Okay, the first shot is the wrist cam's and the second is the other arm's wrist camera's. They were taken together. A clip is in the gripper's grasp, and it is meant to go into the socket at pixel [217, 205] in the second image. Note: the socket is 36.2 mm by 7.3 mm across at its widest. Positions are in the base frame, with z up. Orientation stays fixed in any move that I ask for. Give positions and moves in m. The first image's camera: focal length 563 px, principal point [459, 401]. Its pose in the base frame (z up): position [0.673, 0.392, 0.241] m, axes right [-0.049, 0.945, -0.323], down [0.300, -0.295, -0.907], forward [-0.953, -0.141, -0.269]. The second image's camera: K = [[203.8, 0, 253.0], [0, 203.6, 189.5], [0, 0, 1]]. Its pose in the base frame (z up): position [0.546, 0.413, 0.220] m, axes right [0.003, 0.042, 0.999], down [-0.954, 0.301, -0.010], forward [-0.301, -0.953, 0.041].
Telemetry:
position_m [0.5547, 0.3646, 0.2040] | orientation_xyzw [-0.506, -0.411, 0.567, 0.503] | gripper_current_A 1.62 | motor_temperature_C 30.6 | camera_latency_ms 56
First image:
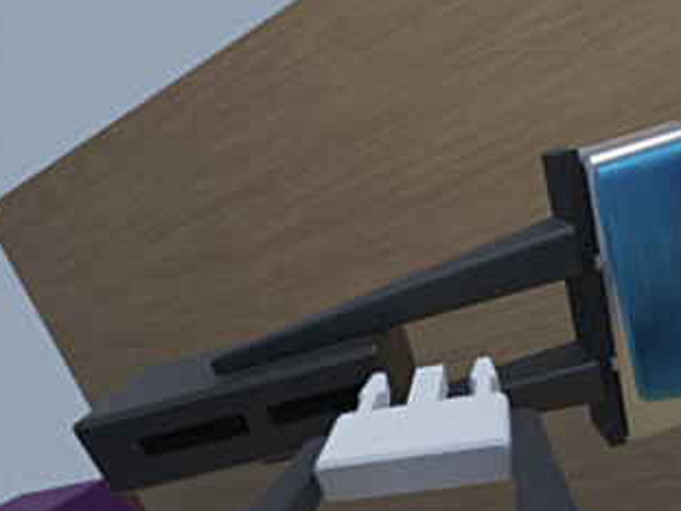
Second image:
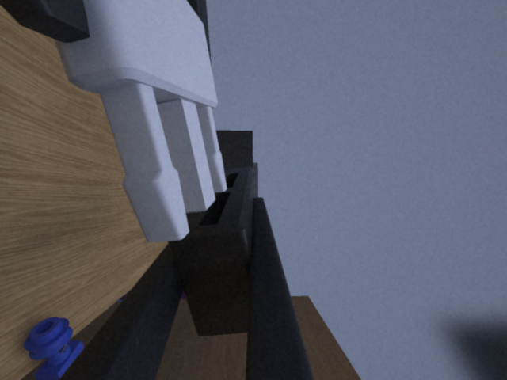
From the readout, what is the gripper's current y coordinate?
0.3646 m
